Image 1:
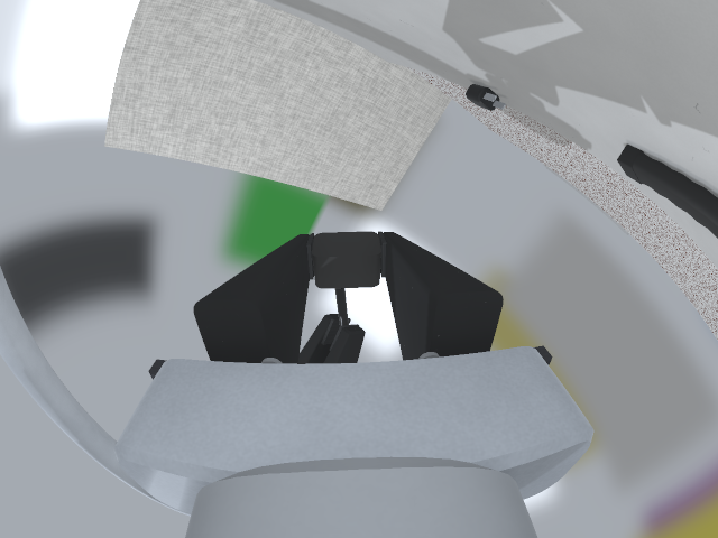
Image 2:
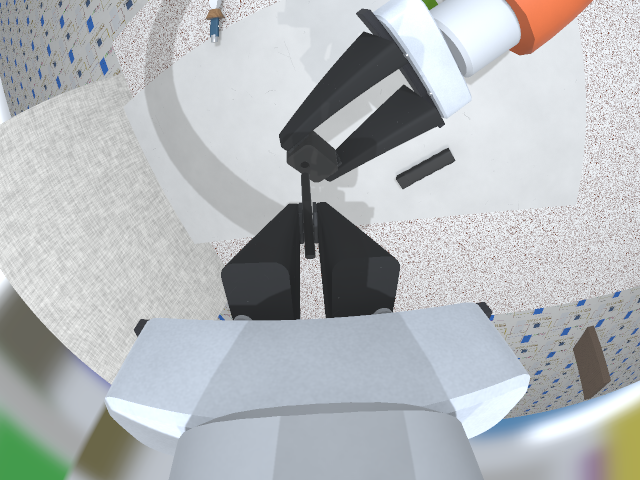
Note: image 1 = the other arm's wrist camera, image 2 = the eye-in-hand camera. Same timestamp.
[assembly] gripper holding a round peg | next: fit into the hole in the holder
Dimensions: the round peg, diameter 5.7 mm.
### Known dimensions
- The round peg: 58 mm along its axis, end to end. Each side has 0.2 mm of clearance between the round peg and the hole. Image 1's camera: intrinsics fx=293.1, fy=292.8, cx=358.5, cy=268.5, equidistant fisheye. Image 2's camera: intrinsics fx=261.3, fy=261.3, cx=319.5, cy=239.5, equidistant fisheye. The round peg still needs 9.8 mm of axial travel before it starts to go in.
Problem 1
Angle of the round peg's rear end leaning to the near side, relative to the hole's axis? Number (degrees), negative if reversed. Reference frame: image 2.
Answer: -2.3
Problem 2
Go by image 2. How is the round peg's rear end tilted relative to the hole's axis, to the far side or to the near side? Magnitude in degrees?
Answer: Far side, 2.3°
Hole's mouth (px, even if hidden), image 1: (339, 272)
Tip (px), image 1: (339, 286)
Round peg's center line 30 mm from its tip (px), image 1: (343, 322)
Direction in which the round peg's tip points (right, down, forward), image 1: [-0.04, -0.80, -0.60]
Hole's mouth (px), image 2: (304, 165)
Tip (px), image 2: (305, 175)
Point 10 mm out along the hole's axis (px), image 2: (305, 175)
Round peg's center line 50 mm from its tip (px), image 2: (309, 243)
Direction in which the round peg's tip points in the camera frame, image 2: [-0.08, -0.88, 0.47]
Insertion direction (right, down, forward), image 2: [-0.06, -0.86, 0.50]
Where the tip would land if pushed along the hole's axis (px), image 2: (304, 165)
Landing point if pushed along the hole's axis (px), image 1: (338, 272)
